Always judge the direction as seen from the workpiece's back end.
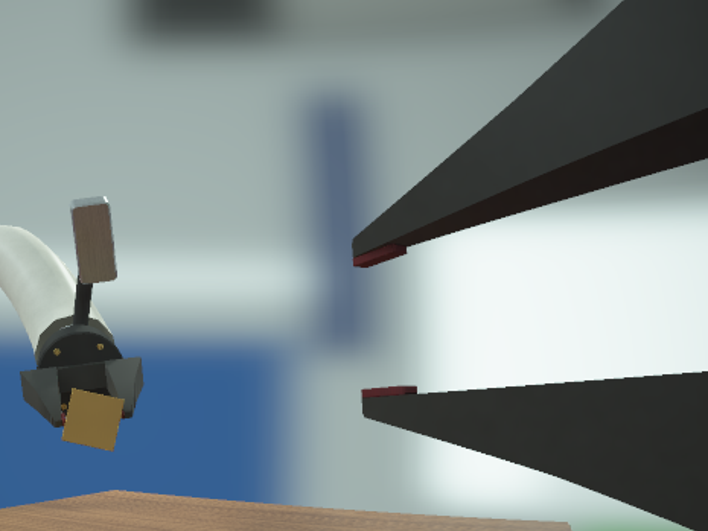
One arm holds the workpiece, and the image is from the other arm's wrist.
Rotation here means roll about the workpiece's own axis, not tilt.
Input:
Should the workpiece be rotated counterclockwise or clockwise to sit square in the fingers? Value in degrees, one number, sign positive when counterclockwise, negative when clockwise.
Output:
-20

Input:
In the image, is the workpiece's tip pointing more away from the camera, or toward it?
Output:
toward
